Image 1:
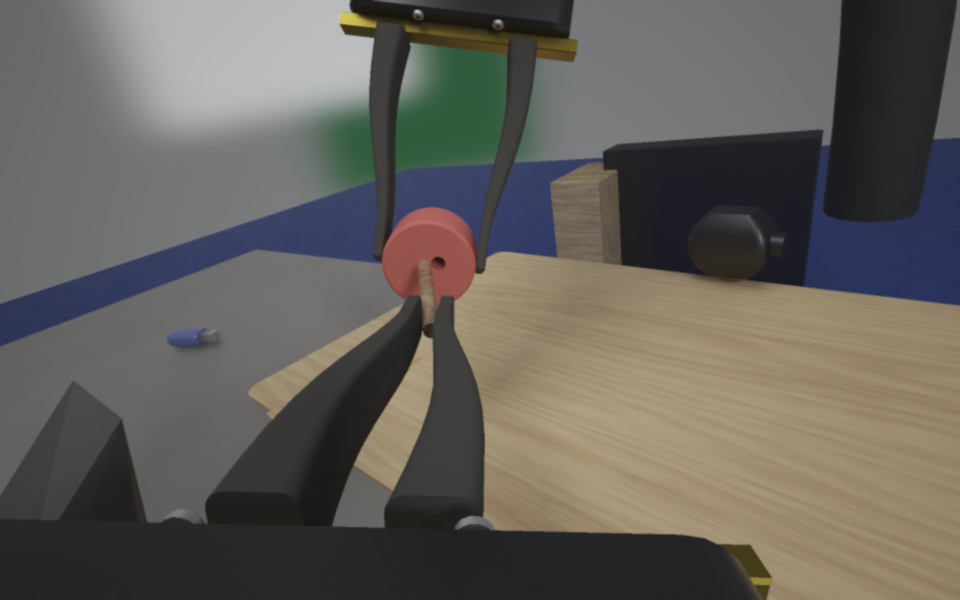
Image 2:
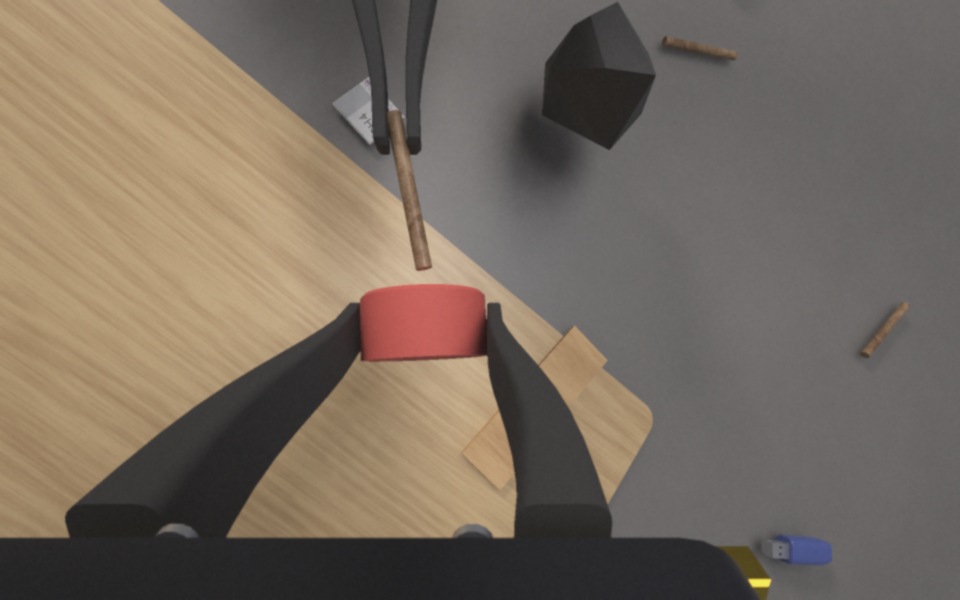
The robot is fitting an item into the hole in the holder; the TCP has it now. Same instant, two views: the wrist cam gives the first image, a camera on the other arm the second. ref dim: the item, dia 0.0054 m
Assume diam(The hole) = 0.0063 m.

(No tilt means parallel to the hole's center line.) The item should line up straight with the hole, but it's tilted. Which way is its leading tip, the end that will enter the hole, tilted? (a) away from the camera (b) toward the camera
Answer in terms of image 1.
a

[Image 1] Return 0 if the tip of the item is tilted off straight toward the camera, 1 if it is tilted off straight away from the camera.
1

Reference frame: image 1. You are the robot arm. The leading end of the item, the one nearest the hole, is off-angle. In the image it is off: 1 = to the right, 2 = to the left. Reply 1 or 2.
2

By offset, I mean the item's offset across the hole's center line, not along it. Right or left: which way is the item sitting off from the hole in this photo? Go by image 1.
left

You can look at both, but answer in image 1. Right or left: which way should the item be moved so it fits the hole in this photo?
right

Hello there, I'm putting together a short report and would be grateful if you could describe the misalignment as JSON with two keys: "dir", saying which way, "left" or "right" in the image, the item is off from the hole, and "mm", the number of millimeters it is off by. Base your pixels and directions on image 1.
{"dir": "left", "mm": 5.1}
